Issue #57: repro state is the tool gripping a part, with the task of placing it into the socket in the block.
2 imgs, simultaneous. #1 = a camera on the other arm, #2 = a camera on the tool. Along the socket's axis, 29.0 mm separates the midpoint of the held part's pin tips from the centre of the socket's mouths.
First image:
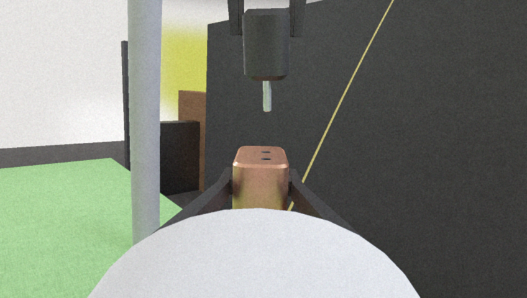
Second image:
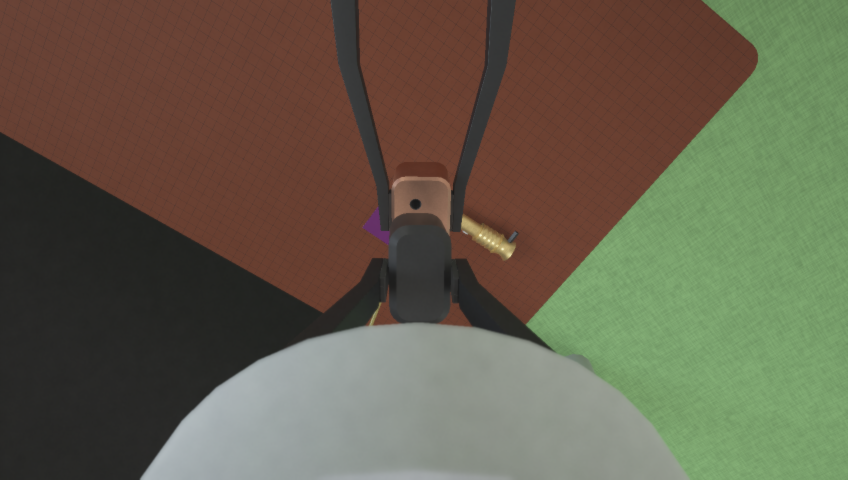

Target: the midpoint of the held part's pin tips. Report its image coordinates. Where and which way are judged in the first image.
(267, 106)
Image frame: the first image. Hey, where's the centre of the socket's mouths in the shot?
(266, 155)
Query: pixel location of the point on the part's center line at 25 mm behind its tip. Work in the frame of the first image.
(266, 62)
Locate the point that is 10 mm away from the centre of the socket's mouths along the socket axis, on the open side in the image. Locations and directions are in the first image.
(266, 138)
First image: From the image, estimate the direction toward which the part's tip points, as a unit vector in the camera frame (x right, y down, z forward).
[0.02, 0.92, 0.39]
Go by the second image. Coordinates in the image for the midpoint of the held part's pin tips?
(415, 247)
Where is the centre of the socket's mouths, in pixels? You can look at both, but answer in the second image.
(415, 221)
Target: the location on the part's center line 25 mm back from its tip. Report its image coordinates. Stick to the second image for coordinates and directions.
(417, 260)
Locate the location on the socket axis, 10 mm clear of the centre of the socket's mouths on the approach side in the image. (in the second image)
(415, 228)
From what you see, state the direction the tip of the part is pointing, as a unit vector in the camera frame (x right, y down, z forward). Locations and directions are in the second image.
[-0.05, -0.22, 0.98]
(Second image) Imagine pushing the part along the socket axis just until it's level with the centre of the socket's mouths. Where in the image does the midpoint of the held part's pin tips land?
(415, 224)
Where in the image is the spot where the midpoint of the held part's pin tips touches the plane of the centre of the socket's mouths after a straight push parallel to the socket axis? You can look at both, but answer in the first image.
(265, 154)
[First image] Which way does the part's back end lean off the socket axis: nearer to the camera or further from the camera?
Nearer
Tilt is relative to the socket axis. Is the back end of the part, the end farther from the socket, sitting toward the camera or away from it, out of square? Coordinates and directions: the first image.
Toward the camera
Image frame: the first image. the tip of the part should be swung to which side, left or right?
left
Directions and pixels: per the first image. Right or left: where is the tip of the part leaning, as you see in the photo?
right
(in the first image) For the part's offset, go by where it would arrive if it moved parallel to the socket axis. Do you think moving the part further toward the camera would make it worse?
No
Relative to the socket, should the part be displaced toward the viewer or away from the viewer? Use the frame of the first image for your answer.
Toward the viewer
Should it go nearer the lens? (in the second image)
Yes
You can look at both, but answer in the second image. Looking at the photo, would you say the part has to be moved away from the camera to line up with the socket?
No
